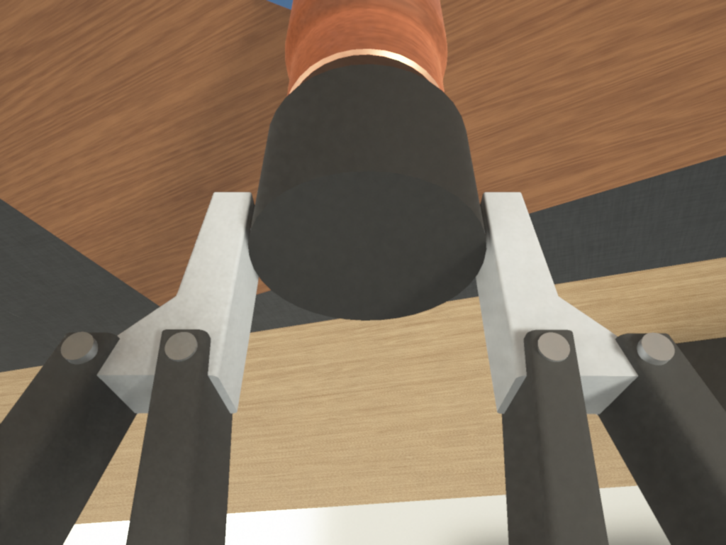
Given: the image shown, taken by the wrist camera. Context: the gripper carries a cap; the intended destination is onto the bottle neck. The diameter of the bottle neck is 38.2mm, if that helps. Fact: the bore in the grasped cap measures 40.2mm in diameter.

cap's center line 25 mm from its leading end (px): [367, 240]
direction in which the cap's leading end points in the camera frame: [0.00, -0.79, 0.61]
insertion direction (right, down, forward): [0.00, -0.79, 0.61]
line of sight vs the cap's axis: 40°
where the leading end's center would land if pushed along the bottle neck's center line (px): [367, 126]
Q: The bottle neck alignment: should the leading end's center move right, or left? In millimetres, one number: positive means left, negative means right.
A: 0.3
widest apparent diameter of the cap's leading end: 199 px
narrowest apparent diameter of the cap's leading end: 157 px
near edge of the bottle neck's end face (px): [365, 54]
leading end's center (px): [367, 154]
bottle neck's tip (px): [365, 127]
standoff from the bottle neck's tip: 9.8 mm
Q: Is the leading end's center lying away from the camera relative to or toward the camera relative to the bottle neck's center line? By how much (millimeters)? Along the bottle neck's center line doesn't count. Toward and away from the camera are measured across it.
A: toward, 0.2 mm
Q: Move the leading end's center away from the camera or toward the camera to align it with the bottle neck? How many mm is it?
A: away, 0.2 mm
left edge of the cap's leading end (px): [268, 154]
